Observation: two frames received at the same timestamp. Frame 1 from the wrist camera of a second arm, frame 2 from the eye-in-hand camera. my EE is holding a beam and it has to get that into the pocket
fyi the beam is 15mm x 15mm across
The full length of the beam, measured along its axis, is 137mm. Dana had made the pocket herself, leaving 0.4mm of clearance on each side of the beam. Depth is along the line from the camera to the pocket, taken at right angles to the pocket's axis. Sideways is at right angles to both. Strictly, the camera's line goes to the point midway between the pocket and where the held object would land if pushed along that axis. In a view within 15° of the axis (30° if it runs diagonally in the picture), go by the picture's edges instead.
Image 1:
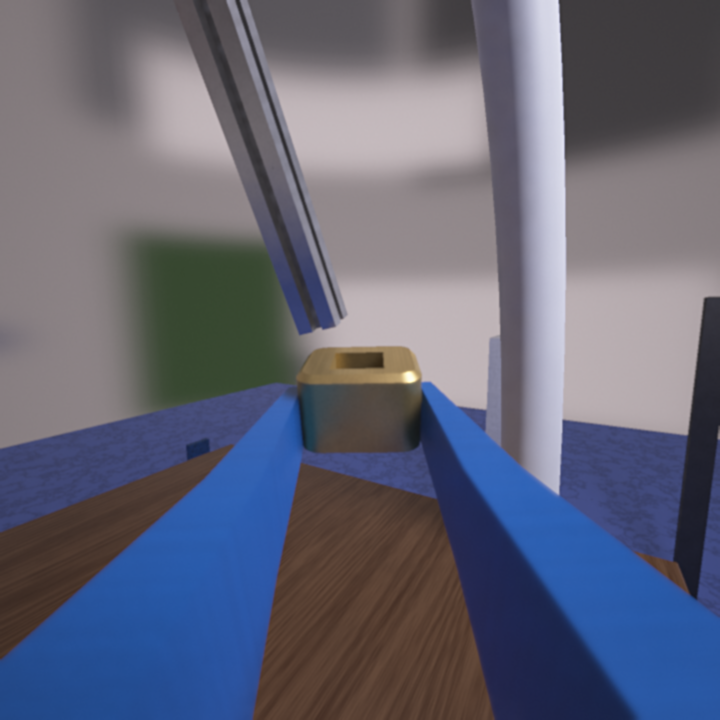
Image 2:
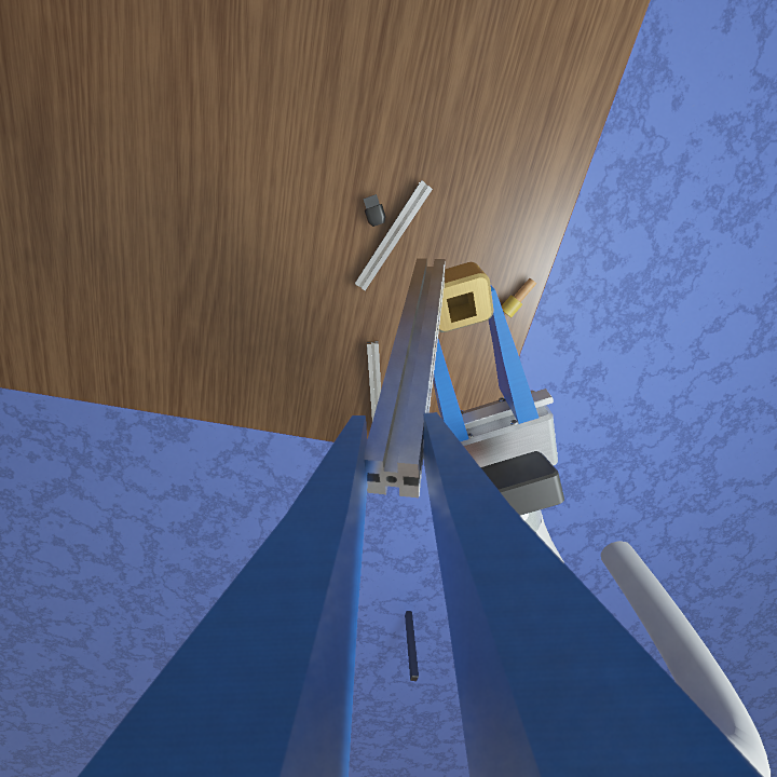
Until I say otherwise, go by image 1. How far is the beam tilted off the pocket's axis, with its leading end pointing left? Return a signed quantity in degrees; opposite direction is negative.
-15
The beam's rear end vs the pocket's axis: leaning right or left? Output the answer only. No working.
Left
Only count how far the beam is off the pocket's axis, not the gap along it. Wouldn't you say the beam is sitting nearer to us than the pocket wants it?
No
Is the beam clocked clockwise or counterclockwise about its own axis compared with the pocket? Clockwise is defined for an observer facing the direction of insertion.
Clockwise
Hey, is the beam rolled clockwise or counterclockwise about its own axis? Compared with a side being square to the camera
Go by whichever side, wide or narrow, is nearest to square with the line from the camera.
Clockwise
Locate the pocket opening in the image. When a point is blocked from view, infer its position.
(358, 360)
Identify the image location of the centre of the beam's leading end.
(324, 324)
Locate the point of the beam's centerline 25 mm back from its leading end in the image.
(301, 259)
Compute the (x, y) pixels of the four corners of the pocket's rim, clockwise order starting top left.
(335, 352), (383, 351), (384, 368), (329, 369)
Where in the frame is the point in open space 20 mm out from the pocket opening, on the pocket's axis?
(355, 294)
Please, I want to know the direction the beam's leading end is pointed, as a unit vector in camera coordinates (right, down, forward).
[0.29, 0.90, 0.34]
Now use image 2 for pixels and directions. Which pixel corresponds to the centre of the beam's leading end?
(430, 272)
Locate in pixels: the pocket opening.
(461, 307)
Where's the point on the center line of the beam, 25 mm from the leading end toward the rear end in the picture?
(426, 293)
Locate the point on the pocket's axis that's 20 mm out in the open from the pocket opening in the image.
(470, 321)
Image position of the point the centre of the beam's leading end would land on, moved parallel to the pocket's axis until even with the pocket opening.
(429, 269)
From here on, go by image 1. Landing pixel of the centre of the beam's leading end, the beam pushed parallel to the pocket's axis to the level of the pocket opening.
(325, 337)
